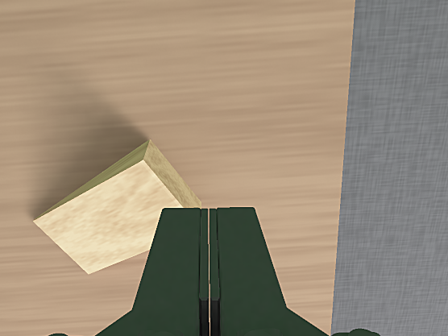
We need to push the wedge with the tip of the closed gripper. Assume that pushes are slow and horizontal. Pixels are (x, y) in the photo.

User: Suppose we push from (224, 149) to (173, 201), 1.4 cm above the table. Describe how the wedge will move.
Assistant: It slides, and turns clockwise by about 15° (seen from above).
